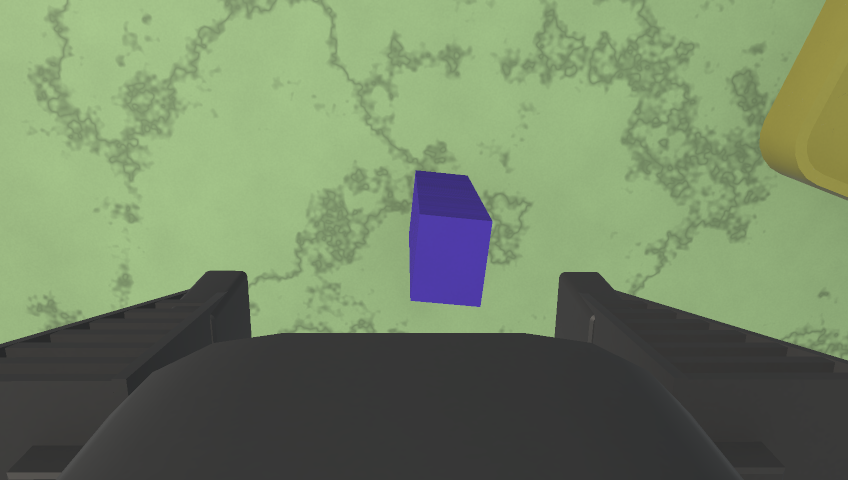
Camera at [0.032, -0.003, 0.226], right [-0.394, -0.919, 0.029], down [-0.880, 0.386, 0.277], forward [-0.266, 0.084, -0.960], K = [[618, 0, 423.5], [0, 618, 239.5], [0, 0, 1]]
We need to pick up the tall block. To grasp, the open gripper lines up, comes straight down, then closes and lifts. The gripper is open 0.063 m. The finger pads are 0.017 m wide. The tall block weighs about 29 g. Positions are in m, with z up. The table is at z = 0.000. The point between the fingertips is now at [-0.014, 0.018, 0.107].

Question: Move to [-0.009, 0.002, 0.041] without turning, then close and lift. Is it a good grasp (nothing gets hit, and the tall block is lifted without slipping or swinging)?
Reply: Yes.
